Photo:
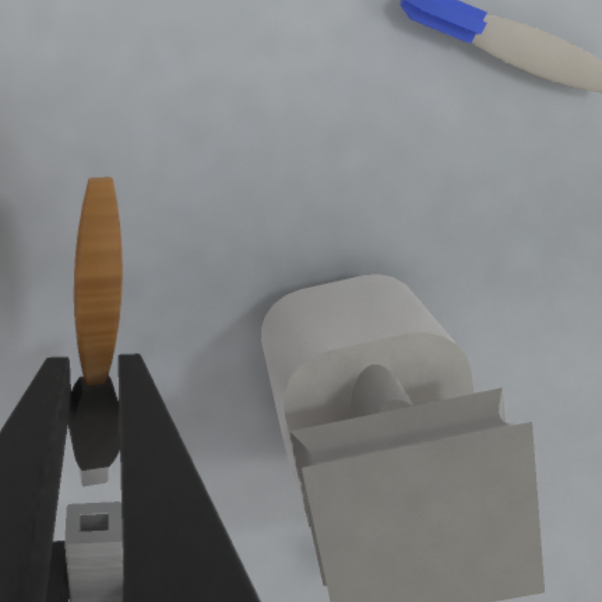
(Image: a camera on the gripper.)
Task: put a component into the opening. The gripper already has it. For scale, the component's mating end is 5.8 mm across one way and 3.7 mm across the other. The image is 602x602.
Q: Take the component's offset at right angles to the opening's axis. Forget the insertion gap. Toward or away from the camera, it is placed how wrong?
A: Too far away from the camera

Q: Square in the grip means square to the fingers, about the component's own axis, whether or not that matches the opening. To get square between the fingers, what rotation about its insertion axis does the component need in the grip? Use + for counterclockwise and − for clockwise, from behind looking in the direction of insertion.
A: -11.1°

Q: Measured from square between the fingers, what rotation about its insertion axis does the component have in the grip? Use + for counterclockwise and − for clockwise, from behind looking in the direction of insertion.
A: 11.1°

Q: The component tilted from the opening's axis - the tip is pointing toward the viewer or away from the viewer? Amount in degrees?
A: 0.4 deg toward

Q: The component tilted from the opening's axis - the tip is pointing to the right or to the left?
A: Left

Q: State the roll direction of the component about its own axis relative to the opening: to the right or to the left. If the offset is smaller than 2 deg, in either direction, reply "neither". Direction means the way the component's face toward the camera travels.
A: Right

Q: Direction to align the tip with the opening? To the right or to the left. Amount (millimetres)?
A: 0 mm
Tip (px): x=93, y=479
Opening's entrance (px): x=93, y=522
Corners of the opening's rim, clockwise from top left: x=79, y=514, x=108, y=513, x=108, y=529, x=79, y=531
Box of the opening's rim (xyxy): [79, 513, 108, 531]
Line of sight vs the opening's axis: 39.5 deg
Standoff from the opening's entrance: 8 mm
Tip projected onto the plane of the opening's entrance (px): x=94, y=504
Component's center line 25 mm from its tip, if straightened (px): x=88, y=389
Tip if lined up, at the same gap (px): x=92, y=496
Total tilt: 3.6 deg
